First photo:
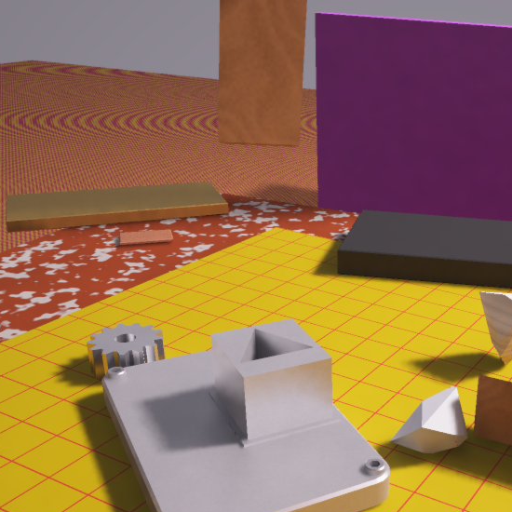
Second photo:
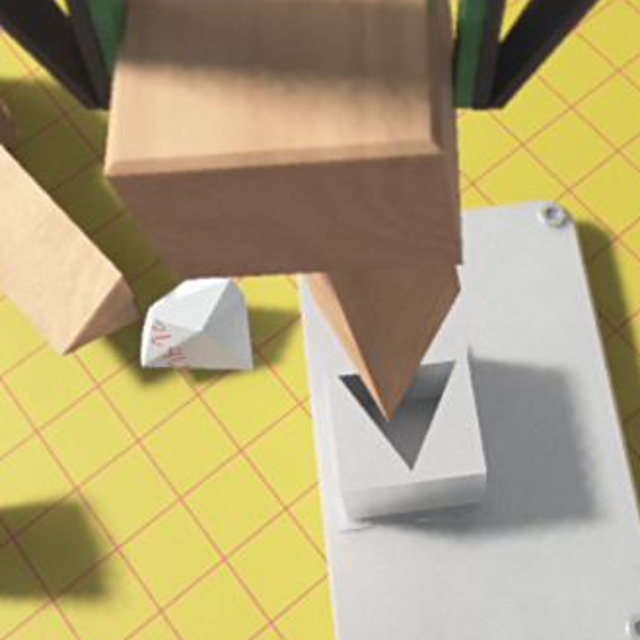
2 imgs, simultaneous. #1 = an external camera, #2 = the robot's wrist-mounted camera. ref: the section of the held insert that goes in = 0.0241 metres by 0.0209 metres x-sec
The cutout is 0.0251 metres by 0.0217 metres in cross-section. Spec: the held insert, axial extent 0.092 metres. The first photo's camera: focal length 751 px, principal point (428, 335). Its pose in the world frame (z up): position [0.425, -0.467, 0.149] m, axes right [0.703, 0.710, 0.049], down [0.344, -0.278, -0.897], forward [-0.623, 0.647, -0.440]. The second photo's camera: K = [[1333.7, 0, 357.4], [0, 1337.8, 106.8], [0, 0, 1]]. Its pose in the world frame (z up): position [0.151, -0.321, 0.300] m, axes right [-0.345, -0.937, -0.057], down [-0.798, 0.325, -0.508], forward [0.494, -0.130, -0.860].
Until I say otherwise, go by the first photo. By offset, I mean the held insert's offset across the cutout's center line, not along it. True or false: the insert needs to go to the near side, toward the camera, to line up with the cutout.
True

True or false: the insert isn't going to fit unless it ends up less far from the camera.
True

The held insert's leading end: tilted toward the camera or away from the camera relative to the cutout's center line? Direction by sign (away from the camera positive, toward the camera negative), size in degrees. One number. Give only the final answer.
-1.7

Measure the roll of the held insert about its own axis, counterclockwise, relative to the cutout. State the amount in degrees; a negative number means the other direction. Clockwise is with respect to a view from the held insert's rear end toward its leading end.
-6.9

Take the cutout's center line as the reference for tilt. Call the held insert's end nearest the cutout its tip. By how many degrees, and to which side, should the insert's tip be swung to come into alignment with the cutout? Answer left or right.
4.7 degrees, right

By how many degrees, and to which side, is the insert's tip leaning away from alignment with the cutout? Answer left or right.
4.7 degrees, left
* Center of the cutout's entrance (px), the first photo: (269, 345)
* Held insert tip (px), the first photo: (254, 141)
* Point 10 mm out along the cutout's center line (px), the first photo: (268, 318)
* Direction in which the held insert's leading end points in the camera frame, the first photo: [-0.12, 0.91, 0.40]
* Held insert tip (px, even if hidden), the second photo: (387, 336)
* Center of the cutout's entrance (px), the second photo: (402, 401)
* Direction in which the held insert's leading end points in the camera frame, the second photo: [0.14, 0.49, 0.86]
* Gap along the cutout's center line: 65 mm
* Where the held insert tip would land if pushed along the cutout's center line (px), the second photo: (399, 453)
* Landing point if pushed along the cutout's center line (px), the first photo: (264, 332)
